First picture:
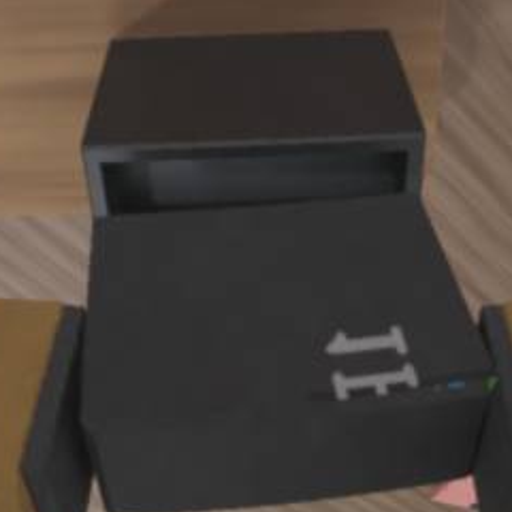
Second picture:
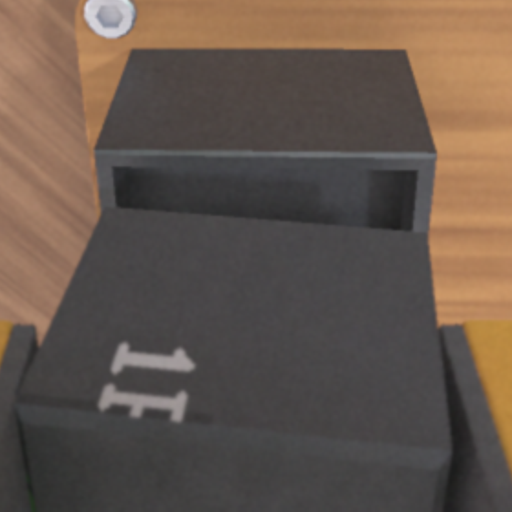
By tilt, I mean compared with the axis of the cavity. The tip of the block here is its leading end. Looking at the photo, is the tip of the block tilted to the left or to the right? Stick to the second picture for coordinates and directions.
To the right.
